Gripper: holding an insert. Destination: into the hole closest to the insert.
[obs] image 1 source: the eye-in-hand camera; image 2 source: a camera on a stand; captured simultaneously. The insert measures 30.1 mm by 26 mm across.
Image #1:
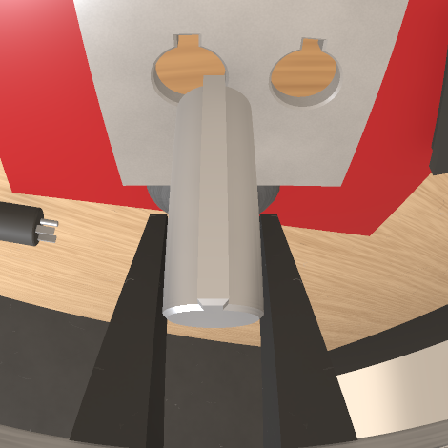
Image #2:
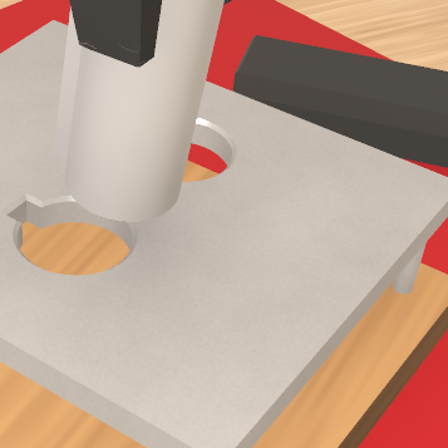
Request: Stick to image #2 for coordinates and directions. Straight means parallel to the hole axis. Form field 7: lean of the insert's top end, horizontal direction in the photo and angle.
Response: Right, 5°
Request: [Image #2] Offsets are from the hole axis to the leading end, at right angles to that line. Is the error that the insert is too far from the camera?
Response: Yes
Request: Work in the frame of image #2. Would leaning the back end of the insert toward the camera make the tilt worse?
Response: Yes
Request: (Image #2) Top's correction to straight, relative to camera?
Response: 4° away from the camera.
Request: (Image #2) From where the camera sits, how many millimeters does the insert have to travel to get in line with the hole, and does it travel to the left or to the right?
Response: 10.1 mm, to the left
